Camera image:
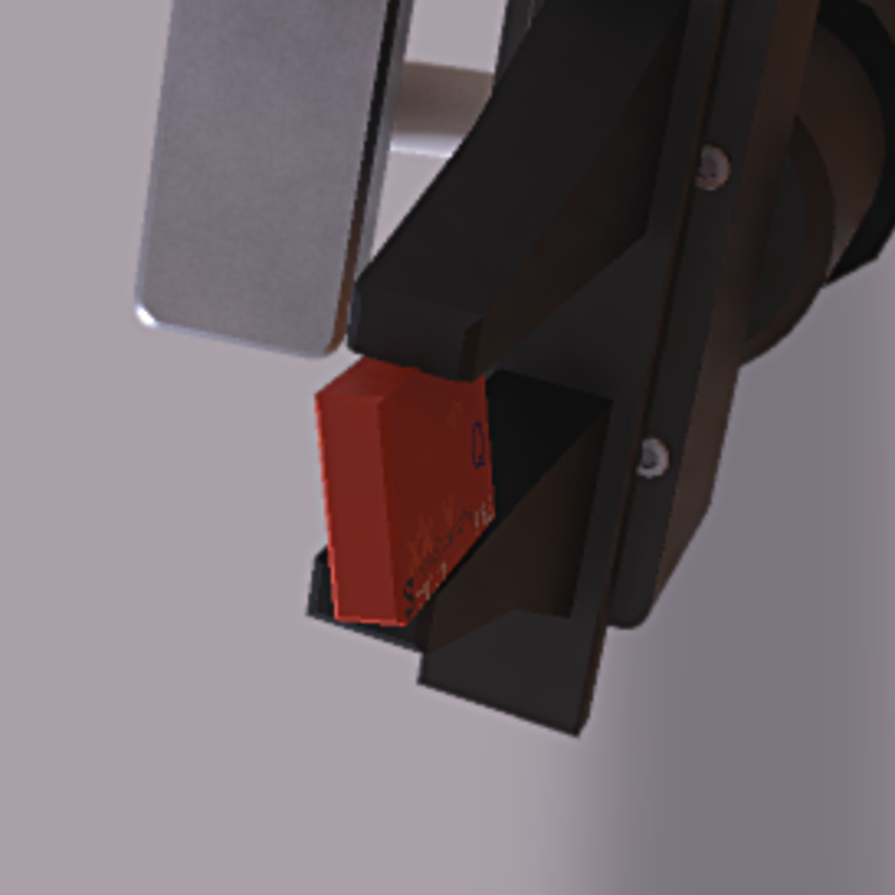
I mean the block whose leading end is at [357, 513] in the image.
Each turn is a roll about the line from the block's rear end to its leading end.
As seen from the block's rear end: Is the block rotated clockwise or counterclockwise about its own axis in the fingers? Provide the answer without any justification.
Clockwise
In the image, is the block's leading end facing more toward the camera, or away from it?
Toward
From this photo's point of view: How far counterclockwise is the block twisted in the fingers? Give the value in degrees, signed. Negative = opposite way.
+14
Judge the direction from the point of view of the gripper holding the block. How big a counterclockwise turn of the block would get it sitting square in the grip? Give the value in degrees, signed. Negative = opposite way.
+14
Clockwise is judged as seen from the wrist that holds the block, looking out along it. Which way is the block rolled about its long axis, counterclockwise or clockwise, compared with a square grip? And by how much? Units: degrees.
Clockwise, 14°
